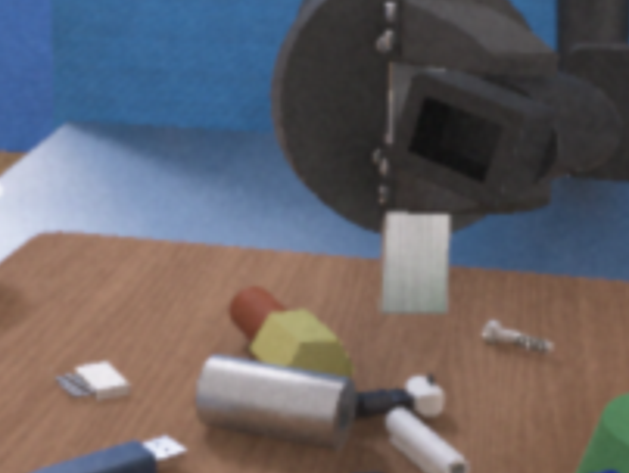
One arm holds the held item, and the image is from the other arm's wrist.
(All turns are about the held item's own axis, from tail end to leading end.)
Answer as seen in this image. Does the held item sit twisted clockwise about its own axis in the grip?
Yes
